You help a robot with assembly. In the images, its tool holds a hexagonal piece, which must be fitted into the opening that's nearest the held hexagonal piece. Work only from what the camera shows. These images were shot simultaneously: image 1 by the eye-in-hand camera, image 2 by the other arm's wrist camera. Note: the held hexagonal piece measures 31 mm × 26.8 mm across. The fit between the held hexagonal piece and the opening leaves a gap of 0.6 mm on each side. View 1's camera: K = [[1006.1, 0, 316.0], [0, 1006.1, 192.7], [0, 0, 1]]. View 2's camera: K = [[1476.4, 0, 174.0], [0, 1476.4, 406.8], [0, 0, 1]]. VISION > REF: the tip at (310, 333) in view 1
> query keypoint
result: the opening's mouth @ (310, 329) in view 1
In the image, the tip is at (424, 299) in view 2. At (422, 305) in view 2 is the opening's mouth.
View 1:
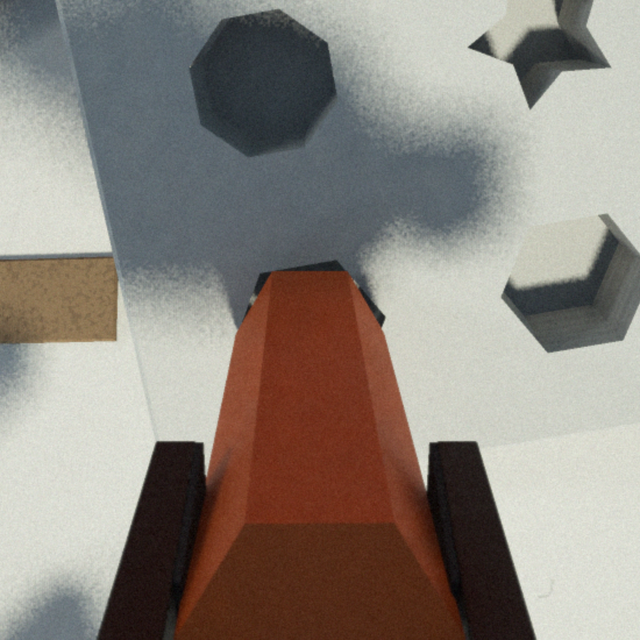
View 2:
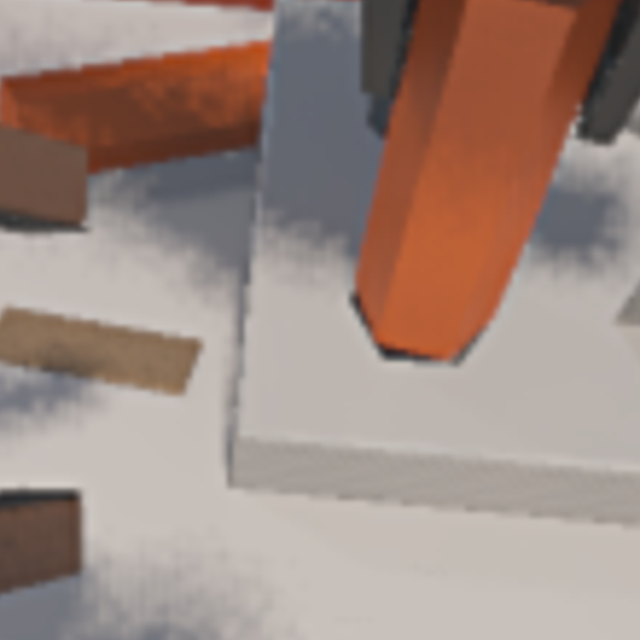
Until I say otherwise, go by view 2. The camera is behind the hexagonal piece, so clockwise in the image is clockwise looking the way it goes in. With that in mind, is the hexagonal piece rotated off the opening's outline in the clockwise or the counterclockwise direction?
It's rotated off in the clockwise direction.
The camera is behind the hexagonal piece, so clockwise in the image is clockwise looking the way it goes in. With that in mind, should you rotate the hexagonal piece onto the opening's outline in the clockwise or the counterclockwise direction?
Rotate it in the counterclockwise direction.
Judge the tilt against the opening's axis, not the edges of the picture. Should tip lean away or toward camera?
away
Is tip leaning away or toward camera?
toward
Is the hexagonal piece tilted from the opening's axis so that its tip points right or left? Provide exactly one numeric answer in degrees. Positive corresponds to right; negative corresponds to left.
-0.9
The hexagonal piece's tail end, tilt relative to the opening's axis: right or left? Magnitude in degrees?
right, 0.9 degrees
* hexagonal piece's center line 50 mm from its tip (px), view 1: (313, 430)
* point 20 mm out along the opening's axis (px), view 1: (309, 364)
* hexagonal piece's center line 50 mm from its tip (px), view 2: (469, 156)
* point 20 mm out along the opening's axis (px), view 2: (436, 256)
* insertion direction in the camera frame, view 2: [0.01, 0.44, 0.90]
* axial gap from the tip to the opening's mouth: 3 mm
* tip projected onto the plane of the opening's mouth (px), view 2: (422, 304)
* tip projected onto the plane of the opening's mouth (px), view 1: (310, 329)
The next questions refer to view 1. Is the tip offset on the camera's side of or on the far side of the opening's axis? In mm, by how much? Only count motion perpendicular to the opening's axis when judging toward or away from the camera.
0 mm
